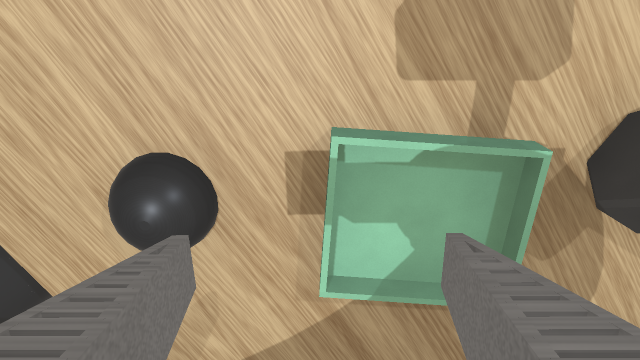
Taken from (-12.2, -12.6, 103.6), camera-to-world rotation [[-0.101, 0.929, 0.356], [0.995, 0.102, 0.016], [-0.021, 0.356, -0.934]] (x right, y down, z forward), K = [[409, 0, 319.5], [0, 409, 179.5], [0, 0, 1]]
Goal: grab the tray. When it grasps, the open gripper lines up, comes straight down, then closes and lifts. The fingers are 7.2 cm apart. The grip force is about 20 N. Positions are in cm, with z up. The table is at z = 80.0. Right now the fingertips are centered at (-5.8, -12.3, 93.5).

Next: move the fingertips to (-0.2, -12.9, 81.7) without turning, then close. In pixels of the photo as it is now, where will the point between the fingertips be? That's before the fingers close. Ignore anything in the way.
(302, 234)

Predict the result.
It's held firmly, and lifts cleanly.

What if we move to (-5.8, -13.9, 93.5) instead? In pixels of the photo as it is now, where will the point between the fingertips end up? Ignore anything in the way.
(259, 255)

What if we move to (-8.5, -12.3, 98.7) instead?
(324, 295)

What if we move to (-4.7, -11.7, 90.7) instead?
(331, 248)

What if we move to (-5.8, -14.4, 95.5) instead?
(224, 298)

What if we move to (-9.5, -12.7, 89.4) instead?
(318, 104)

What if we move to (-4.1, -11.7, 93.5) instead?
(328, 311)
